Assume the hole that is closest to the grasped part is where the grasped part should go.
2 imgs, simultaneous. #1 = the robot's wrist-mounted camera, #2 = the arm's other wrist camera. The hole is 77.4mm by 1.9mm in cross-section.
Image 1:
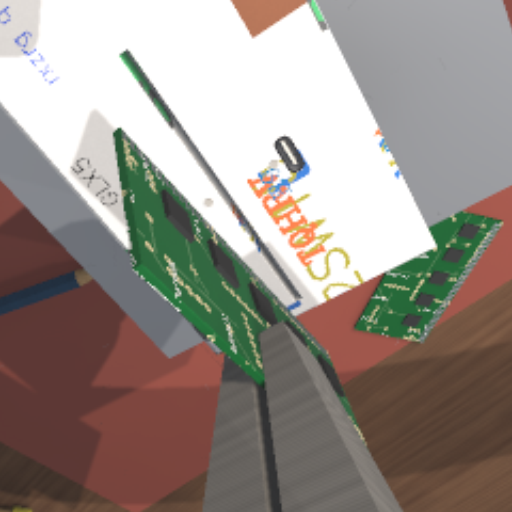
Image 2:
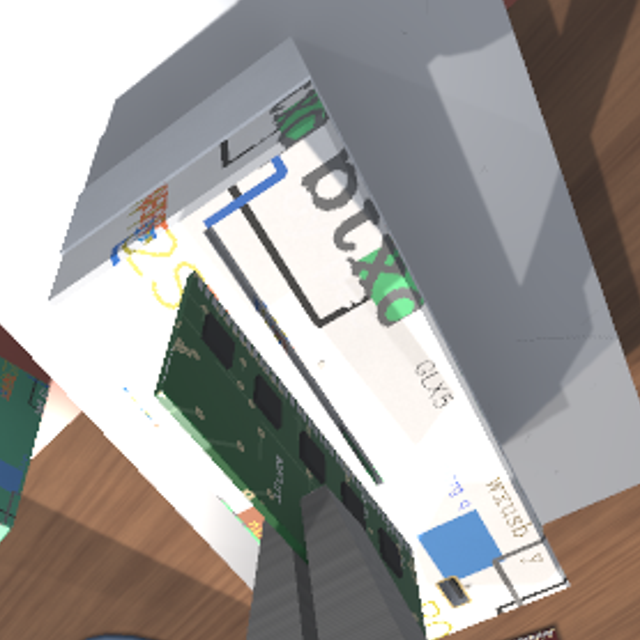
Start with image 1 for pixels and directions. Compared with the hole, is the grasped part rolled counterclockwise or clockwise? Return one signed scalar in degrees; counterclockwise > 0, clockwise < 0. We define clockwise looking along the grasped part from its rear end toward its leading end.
3.9
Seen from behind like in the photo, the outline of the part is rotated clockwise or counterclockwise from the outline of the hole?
counterclockwise
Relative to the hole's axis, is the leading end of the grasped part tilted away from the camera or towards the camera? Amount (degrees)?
towards, 2.5 deg
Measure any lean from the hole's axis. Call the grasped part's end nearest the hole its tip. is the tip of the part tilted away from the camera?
no
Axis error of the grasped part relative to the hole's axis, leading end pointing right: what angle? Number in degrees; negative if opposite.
-5.7
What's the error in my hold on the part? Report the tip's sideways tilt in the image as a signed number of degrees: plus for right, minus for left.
-5.7°
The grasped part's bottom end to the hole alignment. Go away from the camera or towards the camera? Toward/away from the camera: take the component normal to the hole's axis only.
towards
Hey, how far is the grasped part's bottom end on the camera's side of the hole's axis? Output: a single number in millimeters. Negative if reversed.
-2.2
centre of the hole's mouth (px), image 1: [223, 193]
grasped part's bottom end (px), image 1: [237, 259]
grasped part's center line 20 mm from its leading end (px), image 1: [257, 322]
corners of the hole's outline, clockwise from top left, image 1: [123, 61], [131, 55], [299, 295], [293, 298]
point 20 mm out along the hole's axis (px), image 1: [230, 241]
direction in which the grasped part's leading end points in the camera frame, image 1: [-0.14, -0.68, 0.72]
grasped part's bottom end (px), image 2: [313, 427]
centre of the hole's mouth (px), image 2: [305, 373]
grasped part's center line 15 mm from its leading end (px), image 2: [314, 472]
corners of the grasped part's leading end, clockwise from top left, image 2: [193, 282], [200, 277], [408, 542], [401, 545]
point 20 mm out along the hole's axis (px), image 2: [316, 425]
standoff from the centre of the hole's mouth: 23.5 mm
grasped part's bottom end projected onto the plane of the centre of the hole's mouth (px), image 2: [300, 365]
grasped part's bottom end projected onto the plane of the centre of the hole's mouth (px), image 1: [228, 200]
